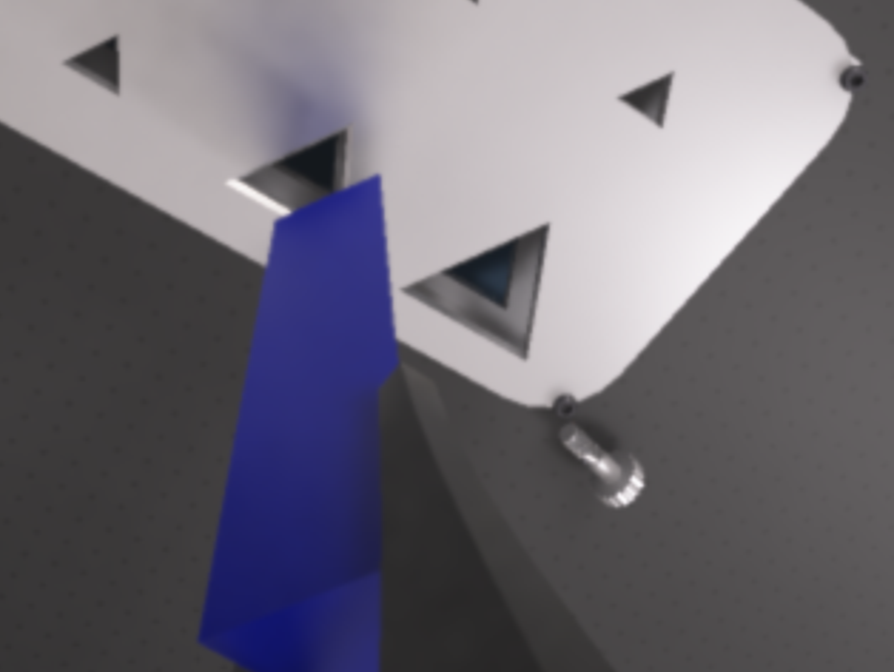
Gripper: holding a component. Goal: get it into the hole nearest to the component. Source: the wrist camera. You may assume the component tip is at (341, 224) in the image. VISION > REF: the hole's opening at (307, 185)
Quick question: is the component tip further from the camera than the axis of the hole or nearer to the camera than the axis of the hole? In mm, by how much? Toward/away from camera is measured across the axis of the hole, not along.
further, 3.5 mm

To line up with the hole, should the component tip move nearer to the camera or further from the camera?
nearer

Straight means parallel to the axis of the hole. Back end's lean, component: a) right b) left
b

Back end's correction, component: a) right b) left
a

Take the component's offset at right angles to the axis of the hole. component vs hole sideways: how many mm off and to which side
5.7 mm, right

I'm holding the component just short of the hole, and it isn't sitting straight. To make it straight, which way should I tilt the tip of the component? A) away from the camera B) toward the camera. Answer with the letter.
B

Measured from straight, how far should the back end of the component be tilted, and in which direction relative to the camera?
5°, away from the camera

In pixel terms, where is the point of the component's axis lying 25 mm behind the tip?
(340, 289)

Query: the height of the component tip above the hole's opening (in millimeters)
10.3 mm

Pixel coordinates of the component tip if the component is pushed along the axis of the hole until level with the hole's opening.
(338, 198)
